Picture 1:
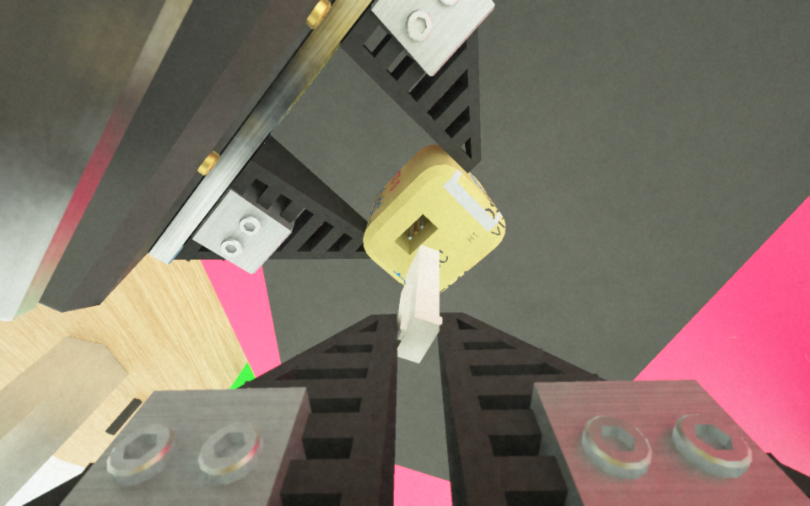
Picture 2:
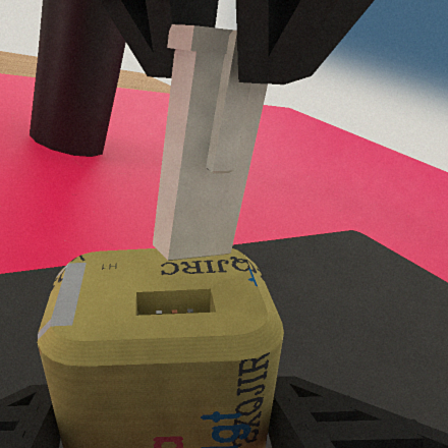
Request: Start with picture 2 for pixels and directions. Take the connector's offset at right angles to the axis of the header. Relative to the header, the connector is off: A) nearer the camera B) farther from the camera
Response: B
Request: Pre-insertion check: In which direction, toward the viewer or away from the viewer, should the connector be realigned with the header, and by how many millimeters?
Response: Toward the viewer, 4.6 mm
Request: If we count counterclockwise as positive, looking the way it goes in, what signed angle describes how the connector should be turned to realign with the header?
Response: -23°
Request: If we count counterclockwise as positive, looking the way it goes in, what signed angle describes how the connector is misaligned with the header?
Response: 23°
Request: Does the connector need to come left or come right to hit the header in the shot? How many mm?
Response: Left, 2.2 mm
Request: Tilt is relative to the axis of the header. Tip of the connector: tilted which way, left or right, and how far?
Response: 8° to the left
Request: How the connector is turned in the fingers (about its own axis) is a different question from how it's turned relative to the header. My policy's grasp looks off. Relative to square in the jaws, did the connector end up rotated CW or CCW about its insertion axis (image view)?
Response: CW
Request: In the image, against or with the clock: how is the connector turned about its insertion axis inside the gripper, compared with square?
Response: with the clock
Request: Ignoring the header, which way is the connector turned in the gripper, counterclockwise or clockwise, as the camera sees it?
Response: It's turned clockwise in the gripper.
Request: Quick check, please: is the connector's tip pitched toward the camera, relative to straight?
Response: Yes
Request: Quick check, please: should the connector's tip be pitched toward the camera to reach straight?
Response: No
